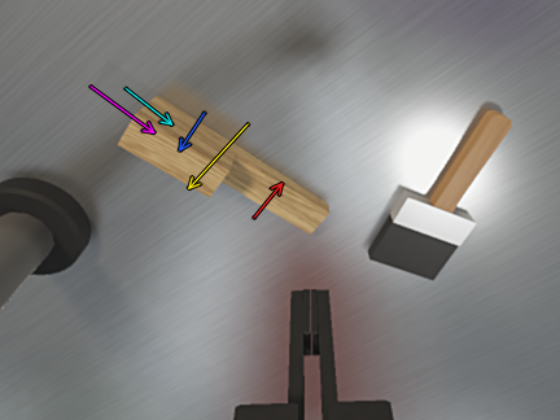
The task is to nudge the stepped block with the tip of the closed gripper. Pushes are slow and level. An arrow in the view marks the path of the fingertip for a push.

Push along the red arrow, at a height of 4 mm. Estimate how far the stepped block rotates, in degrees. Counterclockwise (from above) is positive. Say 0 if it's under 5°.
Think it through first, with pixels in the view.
The push goes from (254, 217) to (281, 183).
In the view, it goes mostly up.
The center of mass is at (213, 160). Projected to the push's height, it's at (216, 153).
The push's line passes right of the center of mass.
Pushing up, right of the center of mass, turns it counterclockwise.
Answer: 18
